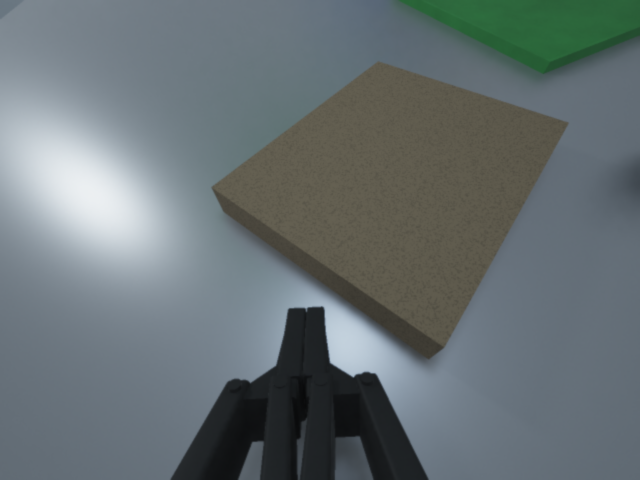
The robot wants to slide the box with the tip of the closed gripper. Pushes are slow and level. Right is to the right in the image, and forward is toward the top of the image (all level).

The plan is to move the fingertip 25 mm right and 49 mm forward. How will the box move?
It slides along with almost no turn.

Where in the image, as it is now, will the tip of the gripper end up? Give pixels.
(353, 240)

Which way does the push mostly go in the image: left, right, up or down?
up

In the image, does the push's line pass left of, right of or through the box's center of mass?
Through it

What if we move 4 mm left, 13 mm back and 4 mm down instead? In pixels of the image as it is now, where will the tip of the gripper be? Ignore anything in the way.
(298, 355)

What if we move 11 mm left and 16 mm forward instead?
(286, 295)

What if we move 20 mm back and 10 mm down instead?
(308, 373)

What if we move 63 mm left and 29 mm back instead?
(164, 393)

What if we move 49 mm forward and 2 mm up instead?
(309, 240)

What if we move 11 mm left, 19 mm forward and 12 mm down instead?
(291, 299)
